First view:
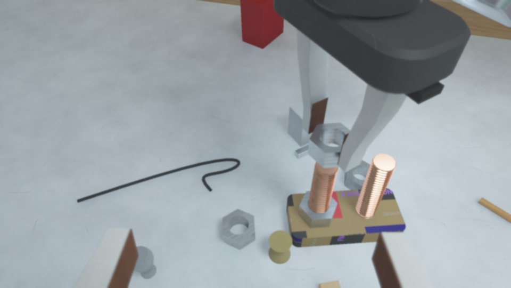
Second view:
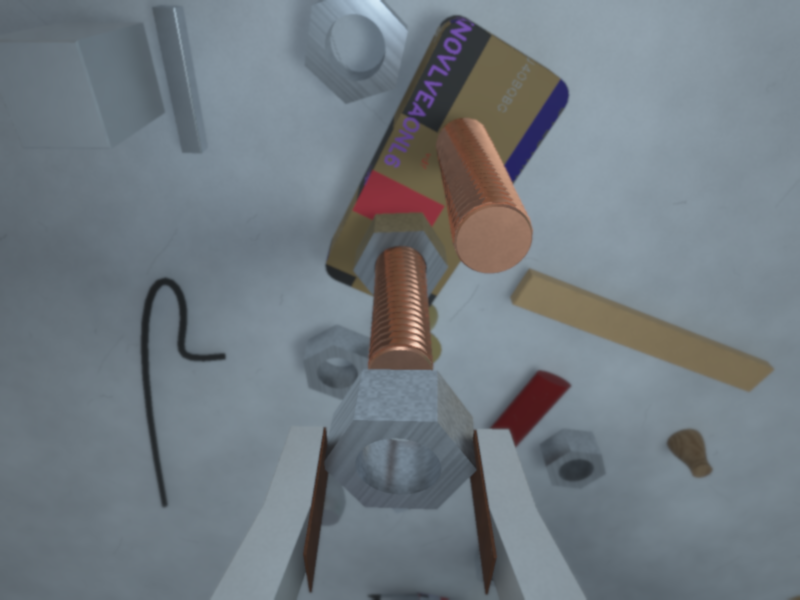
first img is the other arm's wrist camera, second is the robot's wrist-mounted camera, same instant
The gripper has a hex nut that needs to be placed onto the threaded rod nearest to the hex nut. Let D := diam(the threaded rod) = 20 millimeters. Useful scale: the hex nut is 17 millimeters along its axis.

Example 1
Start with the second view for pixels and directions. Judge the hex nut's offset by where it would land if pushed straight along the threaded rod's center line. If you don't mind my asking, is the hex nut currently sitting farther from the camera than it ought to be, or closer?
closer
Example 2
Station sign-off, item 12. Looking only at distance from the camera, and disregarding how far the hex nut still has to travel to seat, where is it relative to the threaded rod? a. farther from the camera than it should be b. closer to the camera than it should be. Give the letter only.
b
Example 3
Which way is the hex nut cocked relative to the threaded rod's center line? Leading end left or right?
Right
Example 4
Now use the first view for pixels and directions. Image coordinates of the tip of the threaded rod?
[326, 165]
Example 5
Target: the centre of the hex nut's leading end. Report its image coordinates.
[330, 152]
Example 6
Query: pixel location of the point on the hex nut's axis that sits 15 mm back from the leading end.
[332, 139]
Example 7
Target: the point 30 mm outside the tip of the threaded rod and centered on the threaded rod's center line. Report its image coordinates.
[331, 141]
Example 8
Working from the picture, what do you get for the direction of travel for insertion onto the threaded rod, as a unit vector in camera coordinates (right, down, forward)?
[0.02, 0.67, 0.74]
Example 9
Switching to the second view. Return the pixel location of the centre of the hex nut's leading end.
[402, 414]
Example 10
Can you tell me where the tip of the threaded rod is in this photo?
[400, 373]
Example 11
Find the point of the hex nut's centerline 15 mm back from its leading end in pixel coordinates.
[398, 461]
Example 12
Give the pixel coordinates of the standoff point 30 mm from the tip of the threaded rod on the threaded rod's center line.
[400, 456]
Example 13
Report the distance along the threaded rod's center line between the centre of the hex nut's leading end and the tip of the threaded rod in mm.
17.0 mm
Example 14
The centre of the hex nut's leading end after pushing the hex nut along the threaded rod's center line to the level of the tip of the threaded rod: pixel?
[402, 371]
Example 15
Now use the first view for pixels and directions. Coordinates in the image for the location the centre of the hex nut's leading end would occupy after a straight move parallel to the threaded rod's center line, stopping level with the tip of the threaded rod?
[327, 165]
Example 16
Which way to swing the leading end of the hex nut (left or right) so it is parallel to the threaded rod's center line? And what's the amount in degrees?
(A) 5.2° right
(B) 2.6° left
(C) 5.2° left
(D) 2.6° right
B
